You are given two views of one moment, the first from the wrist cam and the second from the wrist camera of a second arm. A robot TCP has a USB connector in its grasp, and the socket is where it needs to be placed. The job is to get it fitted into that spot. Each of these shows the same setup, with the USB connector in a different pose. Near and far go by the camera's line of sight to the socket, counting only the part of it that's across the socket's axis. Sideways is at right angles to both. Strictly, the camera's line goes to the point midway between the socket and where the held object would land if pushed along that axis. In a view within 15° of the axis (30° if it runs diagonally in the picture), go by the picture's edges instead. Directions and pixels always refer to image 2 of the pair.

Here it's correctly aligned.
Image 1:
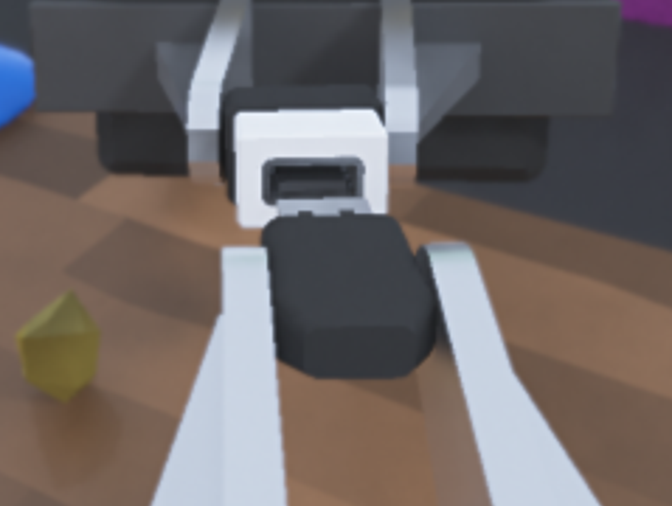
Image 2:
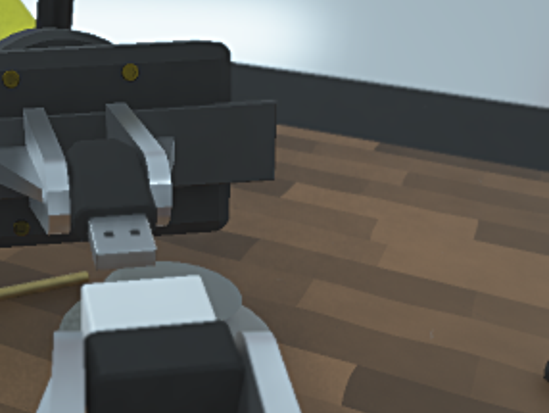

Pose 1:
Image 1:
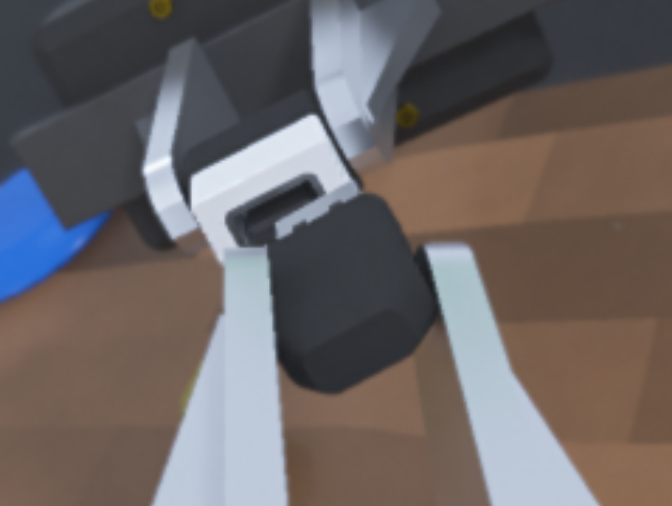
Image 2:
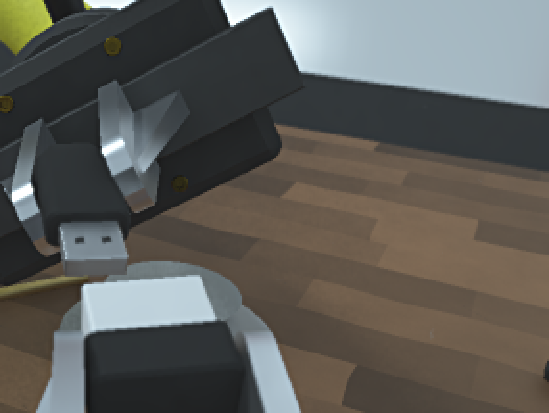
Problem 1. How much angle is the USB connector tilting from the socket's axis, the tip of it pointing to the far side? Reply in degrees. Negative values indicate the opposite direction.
0

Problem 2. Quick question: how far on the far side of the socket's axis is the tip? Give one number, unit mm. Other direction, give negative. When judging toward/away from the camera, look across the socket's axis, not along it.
-2.3

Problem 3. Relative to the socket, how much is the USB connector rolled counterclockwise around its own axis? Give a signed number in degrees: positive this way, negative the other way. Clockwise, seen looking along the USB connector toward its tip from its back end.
+3

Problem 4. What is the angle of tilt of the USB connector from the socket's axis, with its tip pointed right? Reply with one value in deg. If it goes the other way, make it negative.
0

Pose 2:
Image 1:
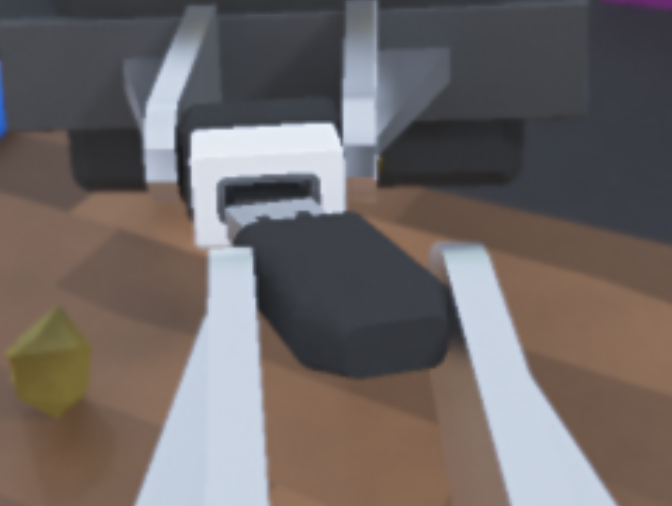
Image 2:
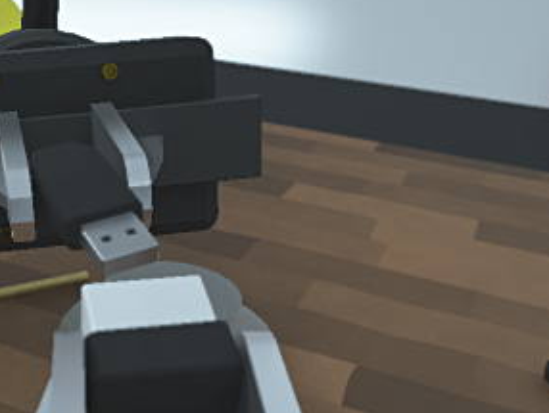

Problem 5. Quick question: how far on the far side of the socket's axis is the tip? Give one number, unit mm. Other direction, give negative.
-1.3

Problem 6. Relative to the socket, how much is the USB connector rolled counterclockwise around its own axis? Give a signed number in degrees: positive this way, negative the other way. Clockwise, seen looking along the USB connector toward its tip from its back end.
-2

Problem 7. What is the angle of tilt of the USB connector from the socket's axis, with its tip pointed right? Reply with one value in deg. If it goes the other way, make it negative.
+15

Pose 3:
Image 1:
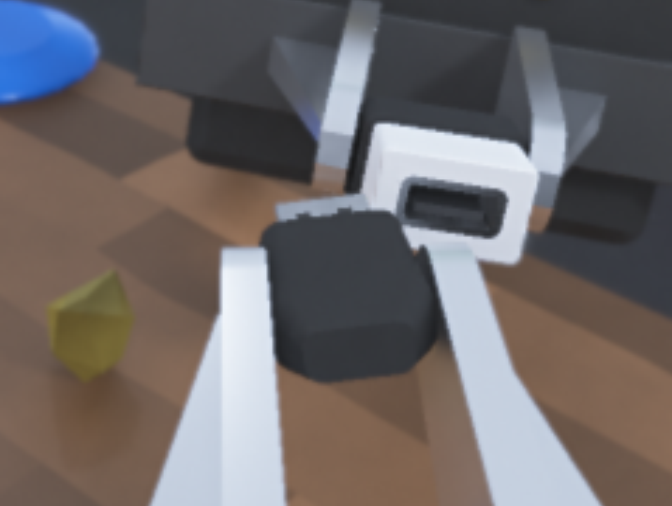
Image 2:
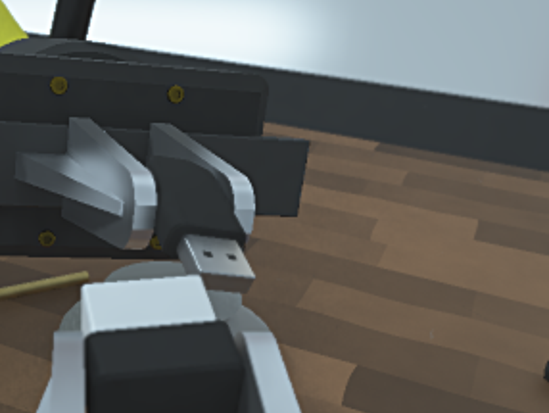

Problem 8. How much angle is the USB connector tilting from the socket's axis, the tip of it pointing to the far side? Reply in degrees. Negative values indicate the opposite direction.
+1

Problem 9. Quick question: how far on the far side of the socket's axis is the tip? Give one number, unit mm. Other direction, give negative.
+7.3

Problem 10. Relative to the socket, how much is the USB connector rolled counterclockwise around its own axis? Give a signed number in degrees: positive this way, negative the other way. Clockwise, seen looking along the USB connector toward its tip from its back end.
+16

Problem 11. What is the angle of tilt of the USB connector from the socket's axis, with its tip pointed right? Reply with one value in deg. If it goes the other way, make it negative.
+3

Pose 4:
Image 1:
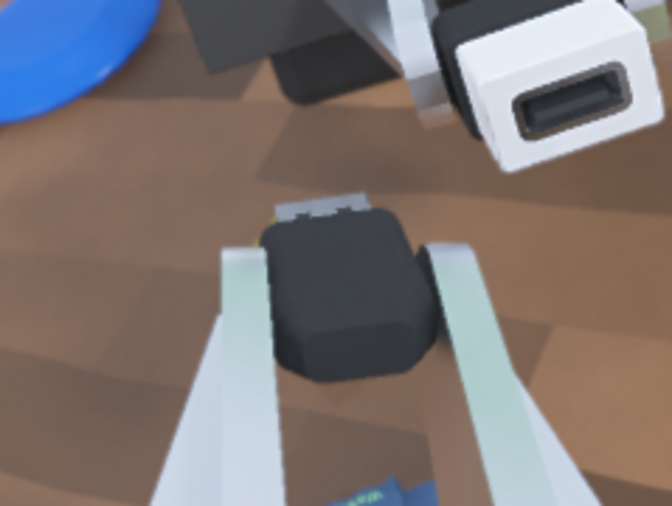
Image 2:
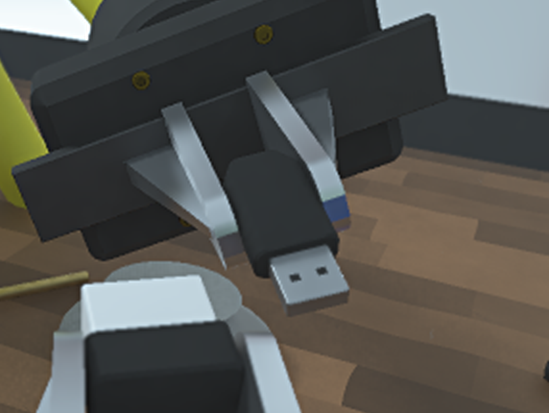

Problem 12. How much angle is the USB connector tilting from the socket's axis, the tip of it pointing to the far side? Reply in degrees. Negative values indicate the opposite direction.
+8

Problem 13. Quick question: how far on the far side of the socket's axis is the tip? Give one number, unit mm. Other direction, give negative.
+16.6

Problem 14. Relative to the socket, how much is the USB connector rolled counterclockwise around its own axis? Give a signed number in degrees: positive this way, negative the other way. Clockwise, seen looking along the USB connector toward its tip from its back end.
-12

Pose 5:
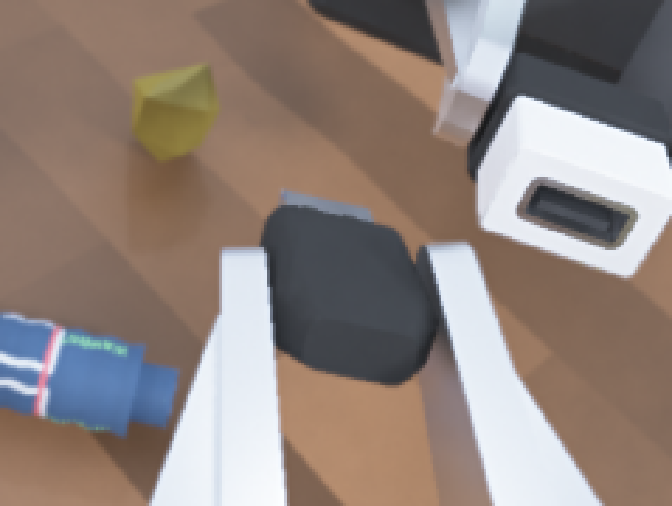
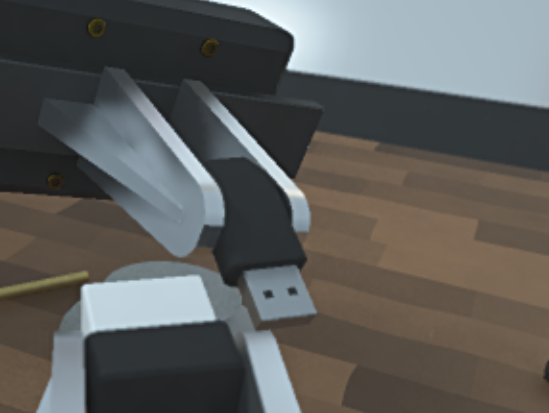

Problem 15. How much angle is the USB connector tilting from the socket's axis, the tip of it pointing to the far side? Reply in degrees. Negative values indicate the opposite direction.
+18

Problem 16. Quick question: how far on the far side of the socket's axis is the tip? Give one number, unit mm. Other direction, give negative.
+21.2

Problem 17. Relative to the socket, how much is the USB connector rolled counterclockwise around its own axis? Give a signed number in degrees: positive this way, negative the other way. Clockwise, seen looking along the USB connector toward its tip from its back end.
+4
